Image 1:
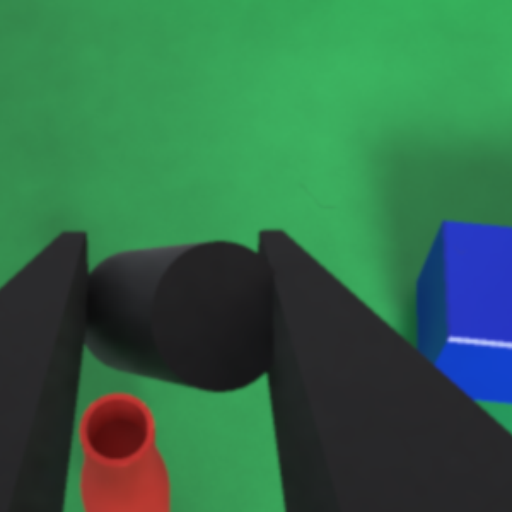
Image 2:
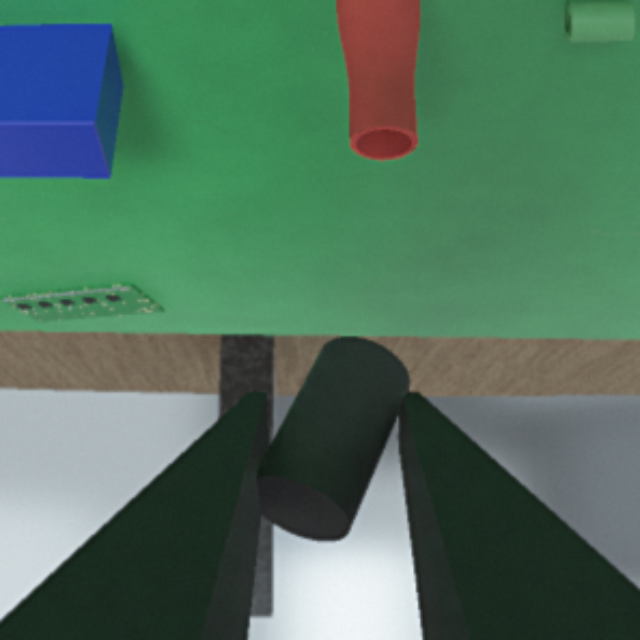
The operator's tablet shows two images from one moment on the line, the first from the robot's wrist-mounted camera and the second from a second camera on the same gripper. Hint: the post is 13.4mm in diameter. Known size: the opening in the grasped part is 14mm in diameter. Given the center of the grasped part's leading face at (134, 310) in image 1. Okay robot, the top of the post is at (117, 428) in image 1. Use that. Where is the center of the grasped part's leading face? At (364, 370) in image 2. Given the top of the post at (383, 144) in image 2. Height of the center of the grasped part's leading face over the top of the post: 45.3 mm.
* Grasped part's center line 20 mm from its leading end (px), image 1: (186, 313)
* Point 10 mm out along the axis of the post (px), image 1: (114, 409)
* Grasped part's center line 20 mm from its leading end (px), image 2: (323, 457)
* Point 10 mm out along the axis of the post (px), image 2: (385, 188)
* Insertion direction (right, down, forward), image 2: [-0.01, -0.96, 0.29]
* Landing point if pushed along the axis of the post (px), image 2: (360, 148)
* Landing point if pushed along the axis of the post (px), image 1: (142, 419)
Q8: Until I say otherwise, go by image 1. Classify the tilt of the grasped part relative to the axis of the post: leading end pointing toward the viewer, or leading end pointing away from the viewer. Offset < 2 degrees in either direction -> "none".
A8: Away
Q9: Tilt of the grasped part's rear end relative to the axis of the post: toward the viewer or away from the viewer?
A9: Toward
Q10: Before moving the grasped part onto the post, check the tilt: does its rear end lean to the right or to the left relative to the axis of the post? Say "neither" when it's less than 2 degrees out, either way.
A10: Right
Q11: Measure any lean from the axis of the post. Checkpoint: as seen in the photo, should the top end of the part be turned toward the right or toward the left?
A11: left
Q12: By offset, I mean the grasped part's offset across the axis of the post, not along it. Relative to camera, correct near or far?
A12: Near
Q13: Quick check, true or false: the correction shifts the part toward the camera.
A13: True
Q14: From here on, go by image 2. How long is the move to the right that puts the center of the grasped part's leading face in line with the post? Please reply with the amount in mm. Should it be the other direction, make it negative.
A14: 4.6
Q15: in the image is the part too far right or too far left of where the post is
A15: too far left
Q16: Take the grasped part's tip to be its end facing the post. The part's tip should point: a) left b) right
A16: a
